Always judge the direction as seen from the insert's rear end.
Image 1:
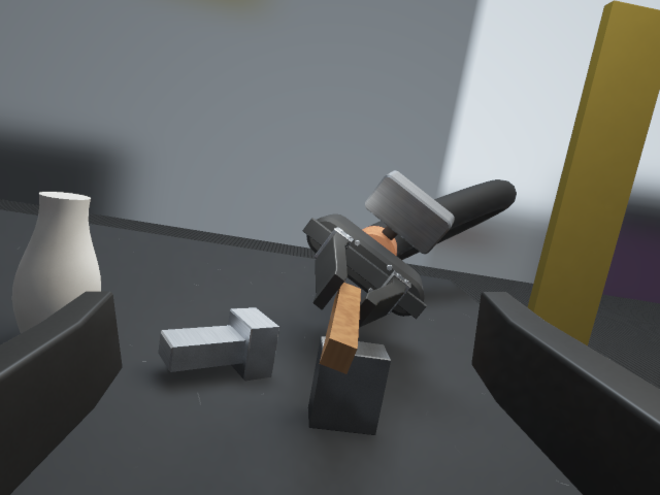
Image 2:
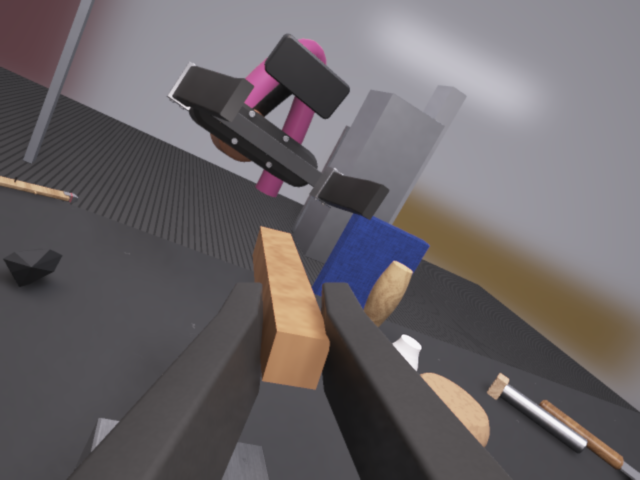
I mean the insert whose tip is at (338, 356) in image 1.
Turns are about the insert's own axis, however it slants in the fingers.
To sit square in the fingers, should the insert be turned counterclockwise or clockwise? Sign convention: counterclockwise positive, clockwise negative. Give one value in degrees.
16
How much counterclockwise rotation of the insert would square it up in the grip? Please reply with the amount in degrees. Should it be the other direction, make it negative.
16
